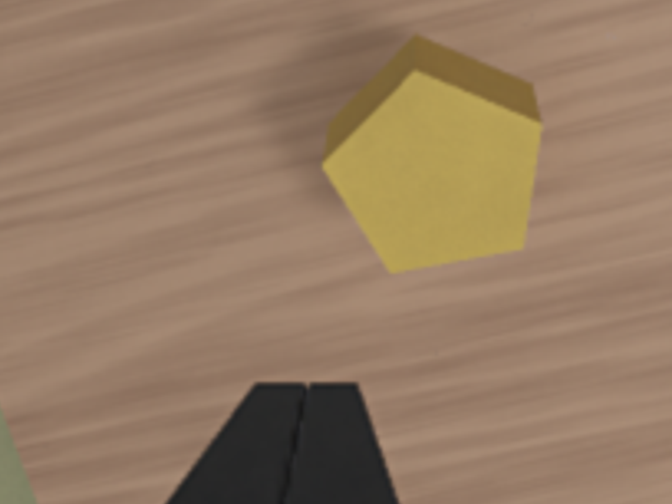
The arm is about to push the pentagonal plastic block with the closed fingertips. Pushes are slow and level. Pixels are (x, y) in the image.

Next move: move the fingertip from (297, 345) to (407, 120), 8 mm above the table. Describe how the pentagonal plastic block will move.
It slides, and turns clockwise by about 25° (seen from above).
